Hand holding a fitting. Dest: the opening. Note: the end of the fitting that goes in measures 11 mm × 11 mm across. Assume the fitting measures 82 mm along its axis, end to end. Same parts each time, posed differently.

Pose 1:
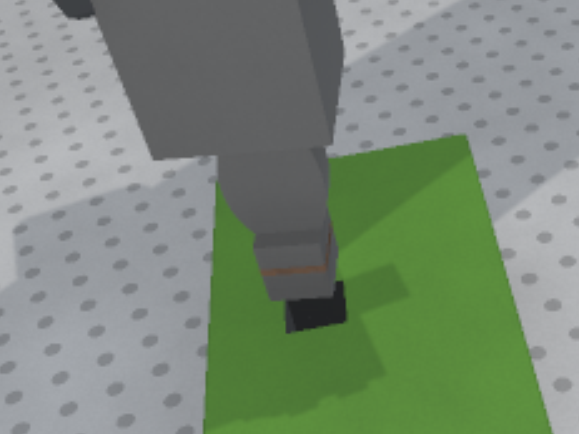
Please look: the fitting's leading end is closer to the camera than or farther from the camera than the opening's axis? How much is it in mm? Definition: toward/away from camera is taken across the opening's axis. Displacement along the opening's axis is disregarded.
2.9 mm closer
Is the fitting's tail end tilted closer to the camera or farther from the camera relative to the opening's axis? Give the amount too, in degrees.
4° closer

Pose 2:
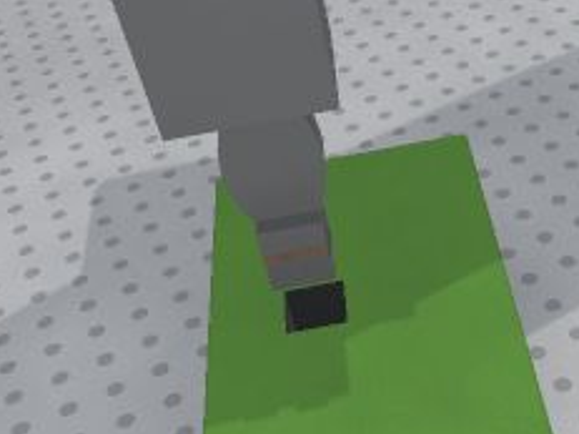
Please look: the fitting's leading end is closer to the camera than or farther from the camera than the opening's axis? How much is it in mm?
0.0 mm
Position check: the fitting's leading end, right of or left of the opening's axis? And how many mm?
0.0 mm
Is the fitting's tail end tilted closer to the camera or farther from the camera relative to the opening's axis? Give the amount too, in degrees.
0°

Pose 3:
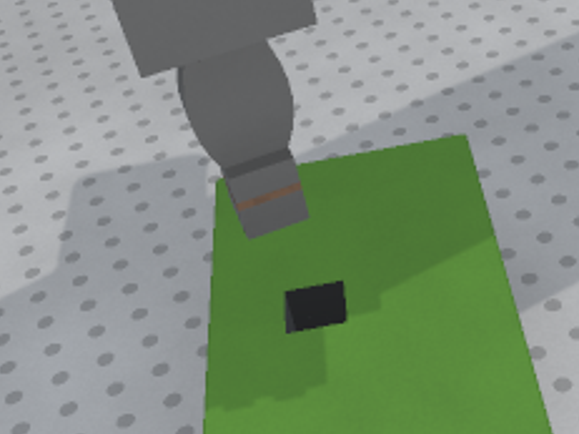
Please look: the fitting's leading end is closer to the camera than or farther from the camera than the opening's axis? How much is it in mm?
3.8 mm farther
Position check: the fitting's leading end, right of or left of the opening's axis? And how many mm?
2.9 mm left
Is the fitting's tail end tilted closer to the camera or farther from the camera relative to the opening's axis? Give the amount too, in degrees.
0°

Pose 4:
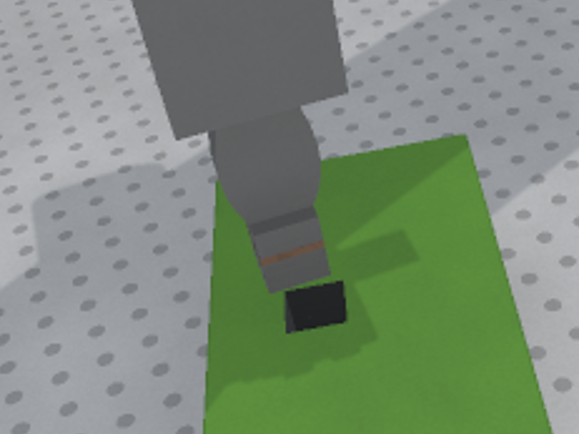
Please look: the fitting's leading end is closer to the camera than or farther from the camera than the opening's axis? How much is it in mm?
0.2 mm closer
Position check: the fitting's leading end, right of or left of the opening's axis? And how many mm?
1.9 mm left
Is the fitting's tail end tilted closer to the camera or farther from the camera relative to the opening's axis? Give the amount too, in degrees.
1° farther

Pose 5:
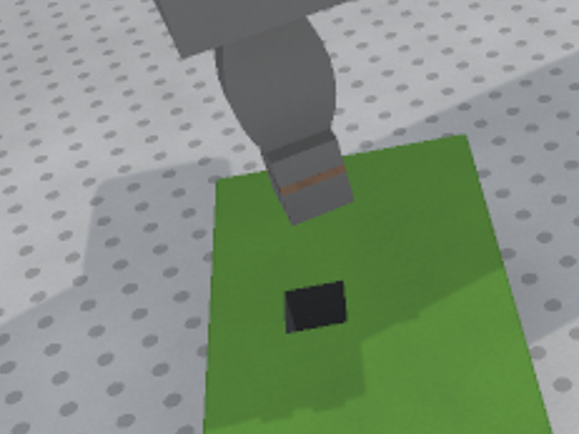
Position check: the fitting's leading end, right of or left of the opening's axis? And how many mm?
4.7 mm right
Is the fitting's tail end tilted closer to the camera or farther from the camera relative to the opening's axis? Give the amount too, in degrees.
0°

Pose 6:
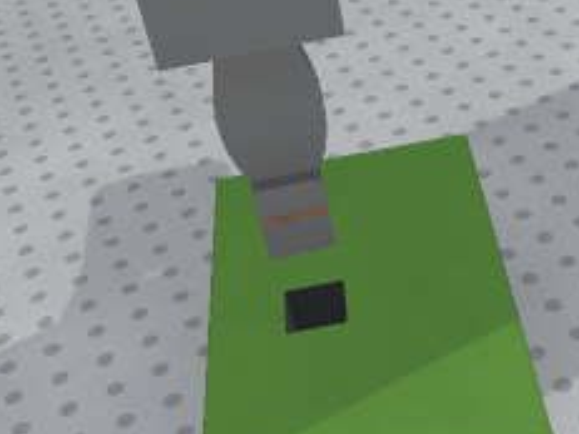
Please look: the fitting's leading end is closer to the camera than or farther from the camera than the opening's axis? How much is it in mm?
5.0 mm closer
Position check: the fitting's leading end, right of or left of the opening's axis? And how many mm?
0.9 mm right
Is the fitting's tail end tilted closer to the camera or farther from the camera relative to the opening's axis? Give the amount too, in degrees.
6° farther

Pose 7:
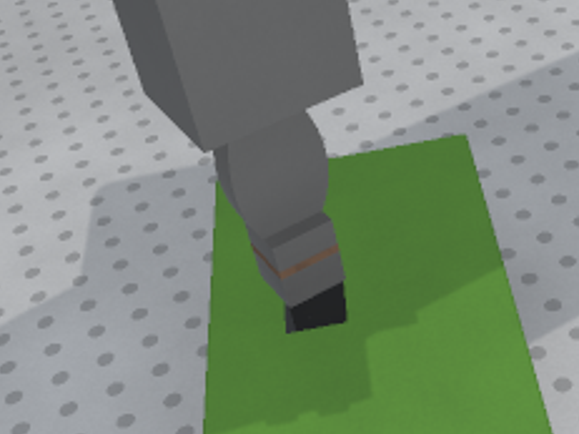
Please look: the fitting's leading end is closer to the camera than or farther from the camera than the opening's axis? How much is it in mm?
4.4 mm closer
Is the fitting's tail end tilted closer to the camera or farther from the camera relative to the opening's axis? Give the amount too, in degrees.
3° farther
